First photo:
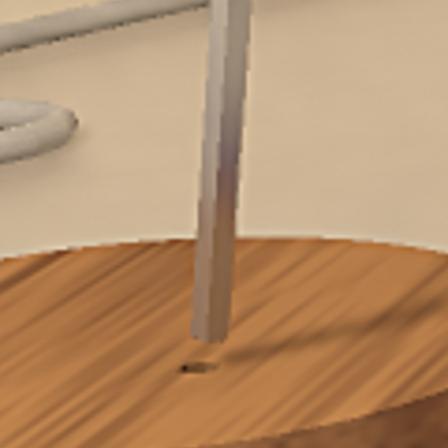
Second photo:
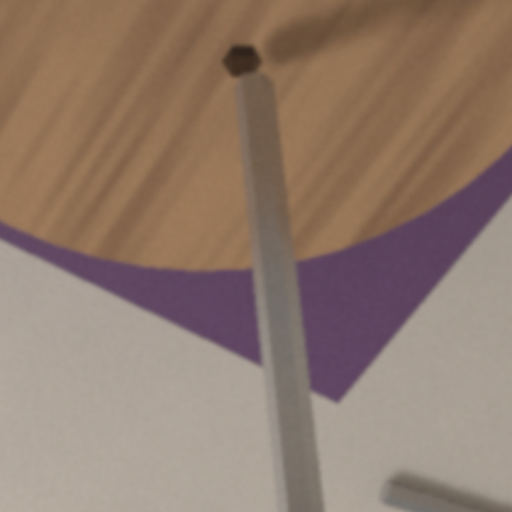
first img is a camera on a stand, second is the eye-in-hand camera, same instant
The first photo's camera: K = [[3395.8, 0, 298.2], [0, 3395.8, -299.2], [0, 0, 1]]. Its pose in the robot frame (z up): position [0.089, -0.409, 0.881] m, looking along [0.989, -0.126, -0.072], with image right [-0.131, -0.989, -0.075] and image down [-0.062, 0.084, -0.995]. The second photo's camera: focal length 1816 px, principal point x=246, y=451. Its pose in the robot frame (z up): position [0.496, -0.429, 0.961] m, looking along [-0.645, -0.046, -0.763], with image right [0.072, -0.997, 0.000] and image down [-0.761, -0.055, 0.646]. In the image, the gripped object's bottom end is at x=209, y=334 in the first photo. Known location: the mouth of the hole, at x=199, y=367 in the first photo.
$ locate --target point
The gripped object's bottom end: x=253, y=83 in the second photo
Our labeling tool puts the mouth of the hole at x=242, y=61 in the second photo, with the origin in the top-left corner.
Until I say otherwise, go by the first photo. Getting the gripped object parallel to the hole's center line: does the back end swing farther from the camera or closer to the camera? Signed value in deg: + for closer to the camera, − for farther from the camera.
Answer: -17
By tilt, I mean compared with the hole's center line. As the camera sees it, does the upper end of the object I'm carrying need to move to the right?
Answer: No
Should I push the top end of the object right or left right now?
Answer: Left
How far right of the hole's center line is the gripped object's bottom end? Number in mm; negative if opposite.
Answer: +1.2
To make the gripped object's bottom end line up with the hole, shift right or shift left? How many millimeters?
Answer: left, 1.2 mm
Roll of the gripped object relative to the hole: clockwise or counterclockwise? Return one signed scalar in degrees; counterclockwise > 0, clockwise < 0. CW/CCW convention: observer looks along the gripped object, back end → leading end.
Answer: +11
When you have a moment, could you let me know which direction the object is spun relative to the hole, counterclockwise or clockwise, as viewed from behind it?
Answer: Counterclockwise
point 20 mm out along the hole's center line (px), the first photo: x=183, y=161
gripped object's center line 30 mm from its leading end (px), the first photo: x=228, y=50
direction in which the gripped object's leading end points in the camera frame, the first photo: [-0.07, 0.94, 0.35]
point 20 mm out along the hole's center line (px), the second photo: x=242, y=164
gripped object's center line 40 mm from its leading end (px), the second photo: x=290, y=413
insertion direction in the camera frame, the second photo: [0.00, -0.65, 0.76]
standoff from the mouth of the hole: 3.3 mm
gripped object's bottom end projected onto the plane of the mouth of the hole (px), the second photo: x=253, y=67
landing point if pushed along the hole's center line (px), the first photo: x=212, y=368
